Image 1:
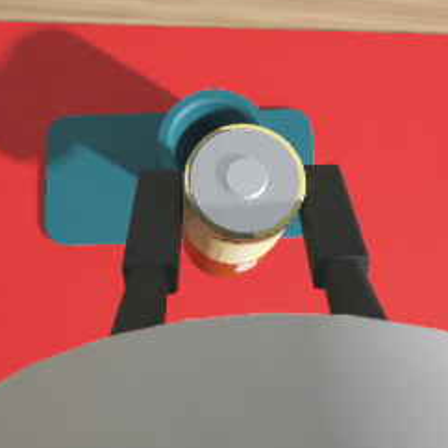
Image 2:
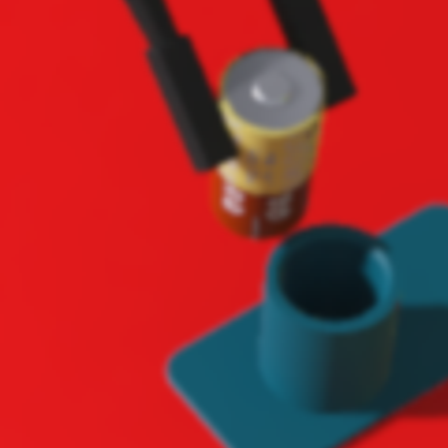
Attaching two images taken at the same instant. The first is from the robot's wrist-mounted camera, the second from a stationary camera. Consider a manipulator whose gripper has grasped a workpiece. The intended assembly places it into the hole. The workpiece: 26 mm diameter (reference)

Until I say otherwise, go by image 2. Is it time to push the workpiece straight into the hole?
No. Tilt the workpiece's top 7.3° further from the camera, pivoting on its tip. Shift the workpiece 20.8 mm to the right and 20.6 mm nearer to the camera. Then slide it straight in.
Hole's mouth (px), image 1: (215, 143)
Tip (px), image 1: (225, 234)
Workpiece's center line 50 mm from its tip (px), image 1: (245, 179)
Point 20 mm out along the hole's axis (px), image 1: (215, 123)
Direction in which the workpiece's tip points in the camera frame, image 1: [-0.06, 0.30, 0.95]
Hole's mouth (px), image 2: (333, 276)
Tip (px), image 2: (259, 198)
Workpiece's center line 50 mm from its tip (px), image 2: (272, 89)
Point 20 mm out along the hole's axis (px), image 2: (338, 228)
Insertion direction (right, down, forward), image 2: [-0.02, 0.56, 0.83]
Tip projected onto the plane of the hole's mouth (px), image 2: (259, 207)
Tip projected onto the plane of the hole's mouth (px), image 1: (225, 236)

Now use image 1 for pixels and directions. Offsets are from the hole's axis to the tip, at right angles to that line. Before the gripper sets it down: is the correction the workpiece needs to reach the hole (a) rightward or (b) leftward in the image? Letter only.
b
